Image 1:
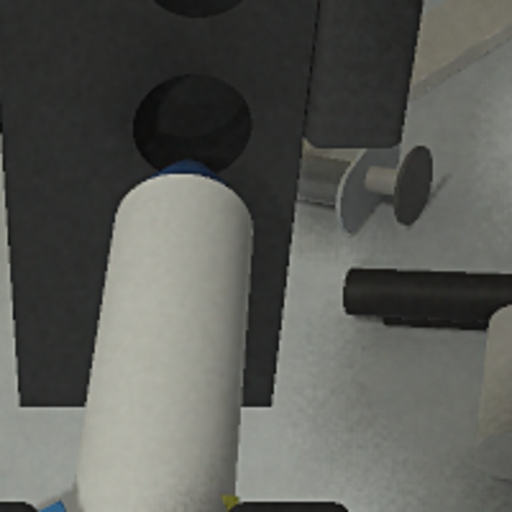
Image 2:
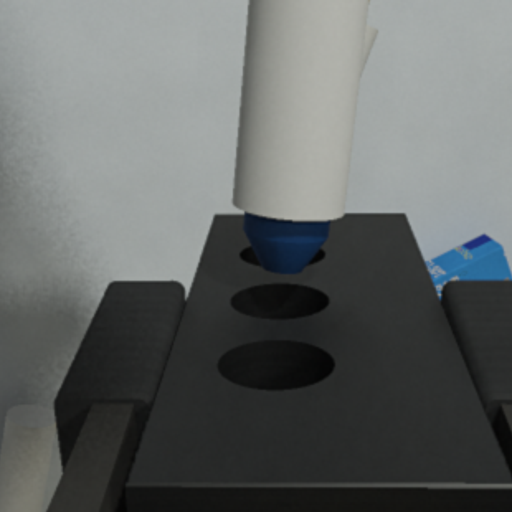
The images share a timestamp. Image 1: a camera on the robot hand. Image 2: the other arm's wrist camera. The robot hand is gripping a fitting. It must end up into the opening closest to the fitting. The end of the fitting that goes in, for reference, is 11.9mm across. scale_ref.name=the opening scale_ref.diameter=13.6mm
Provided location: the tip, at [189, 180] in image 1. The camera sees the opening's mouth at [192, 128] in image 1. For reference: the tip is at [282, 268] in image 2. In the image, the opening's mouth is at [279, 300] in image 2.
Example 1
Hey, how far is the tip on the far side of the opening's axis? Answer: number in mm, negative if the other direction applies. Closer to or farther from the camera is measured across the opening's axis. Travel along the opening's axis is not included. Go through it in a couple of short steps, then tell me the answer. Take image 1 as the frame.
Image 1: tip at [189, 180], opening at [192, 128]
Image 2: tip at [282, 268], opening at [279, 300]
Let g be the gap along the axis, d the offset away from image 1's camera, and s the offset to the right in image 1
s ≈ -0.7 mm
In image 1 it looks 5.7 mm out along the axis: 0.54 g + 0.84 d = 5.7
In image 2 it looks 4.5 mm out along the axis: 0.93 g + 0.36 d - 0.03 s = 4.5
Solving: g = 2.9 mm, d = 4.9 mm
Final answer: +4.9
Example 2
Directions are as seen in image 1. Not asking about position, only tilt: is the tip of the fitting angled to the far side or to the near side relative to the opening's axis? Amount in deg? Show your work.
If it were straight, the fitting would be seen about 35° from end-on
It's seen about 38° from end-on
Its rear end leans 38 - 35 = 3° to the far side, so its tip points to the near side
Final answer: 3° to the near side
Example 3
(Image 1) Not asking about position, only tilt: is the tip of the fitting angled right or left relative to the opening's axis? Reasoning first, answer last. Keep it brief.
Tip at [189, 180]
30 mm back along its center line: [168, 366]
If it were straight, that would be at [198, 353]
The difference has a component of 31.7 px left
At about 9.78 px/mm, that's 31.7 / 9.78 = 3.2 mm
Its rear end leans asin(3.2 / 30) = 6° that way, so its tip points right
Final answer: right
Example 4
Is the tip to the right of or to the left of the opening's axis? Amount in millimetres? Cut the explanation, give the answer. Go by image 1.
0.7 mm left
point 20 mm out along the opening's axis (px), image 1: [198, 235]
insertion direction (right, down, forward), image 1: [0.01, -0.76, 0.64]
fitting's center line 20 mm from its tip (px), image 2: [296, 125]
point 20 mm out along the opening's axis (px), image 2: [278, 155]
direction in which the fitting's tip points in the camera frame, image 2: [-0.09, 0.95, 0.28]
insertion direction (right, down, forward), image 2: [0.01, 0.94, 0.34]
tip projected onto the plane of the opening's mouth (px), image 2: [282, 287]
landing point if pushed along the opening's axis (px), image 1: [188, 166]
